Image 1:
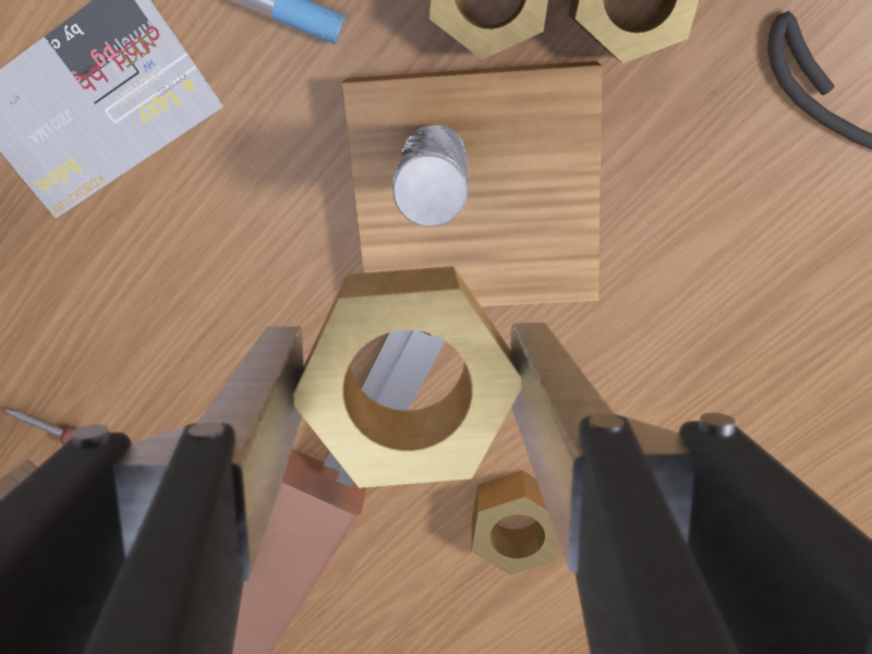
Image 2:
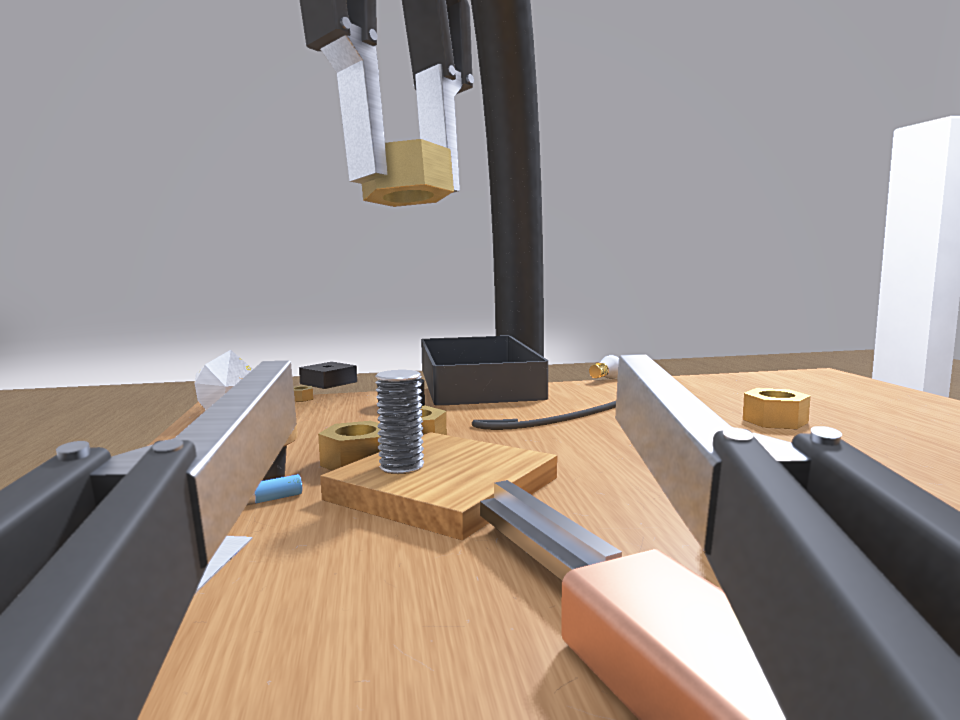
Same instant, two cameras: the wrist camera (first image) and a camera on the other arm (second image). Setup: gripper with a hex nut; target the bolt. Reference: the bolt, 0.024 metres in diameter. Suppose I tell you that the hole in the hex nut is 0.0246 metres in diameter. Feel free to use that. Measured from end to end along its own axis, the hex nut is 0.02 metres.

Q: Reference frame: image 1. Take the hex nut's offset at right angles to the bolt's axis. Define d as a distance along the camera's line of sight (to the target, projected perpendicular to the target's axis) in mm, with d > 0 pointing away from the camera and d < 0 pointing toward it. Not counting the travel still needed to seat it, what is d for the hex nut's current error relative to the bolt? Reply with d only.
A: 13

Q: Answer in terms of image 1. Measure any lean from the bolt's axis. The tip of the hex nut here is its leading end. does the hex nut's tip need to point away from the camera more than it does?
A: no

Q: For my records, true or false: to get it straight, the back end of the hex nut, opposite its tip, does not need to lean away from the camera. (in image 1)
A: False

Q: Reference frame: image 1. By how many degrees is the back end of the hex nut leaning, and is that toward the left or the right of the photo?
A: 3°, toward the right.

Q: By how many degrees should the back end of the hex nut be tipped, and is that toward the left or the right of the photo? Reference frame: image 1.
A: 3°, toward the left.
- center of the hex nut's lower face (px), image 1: [407, 357]
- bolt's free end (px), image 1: [429, 191]
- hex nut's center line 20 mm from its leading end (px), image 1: [407, 391]
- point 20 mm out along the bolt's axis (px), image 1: [426, 209]
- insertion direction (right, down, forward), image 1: [0.03, -0.42, 0.91]
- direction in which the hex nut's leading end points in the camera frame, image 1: [-0.04, -0.29, 0.96]
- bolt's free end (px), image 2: [398, 373]
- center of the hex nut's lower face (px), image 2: [408, 196]
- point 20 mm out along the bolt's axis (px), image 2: [396, 335]
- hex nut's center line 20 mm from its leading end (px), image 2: [404, 154]
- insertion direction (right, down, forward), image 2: [0.02, 0.99, 0.17]
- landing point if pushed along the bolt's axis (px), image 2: [414, 376]
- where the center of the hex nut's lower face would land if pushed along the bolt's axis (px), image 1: [425, 231]

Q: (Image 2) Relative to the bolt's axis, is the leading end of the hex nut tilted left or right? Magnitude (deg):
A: right, 3°

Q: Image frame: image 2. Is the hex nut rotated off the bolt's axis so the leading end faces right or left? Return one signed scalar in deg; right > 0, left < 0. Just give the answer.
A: 3
